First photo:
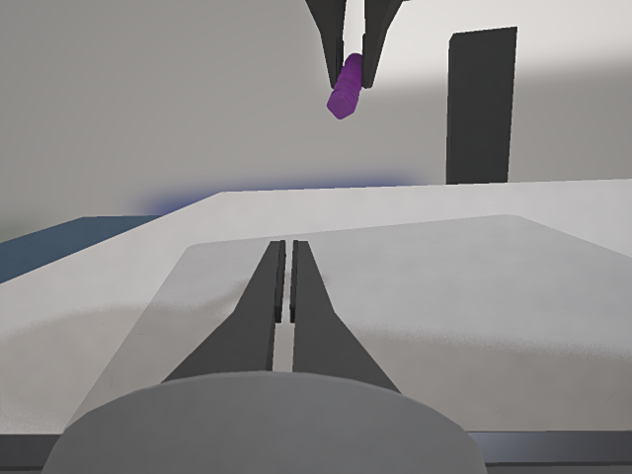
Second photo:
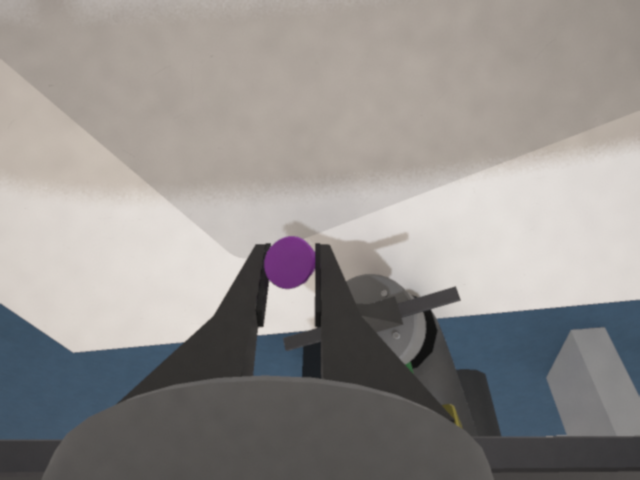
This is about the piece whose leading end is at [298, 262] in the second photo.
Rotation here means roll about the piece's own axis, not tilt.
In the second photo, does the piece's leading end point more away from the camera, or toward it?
away
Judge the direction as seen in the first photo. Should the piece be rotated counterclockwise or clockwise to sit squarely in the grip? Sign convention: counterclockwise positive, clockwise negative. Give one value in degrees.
-26
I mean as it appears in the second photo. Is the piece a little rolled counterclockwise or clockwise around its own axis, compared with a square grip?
clockwise
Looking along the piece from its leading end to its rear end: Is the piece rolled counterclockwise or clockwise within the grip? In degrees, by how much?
counterclockwise, 26°
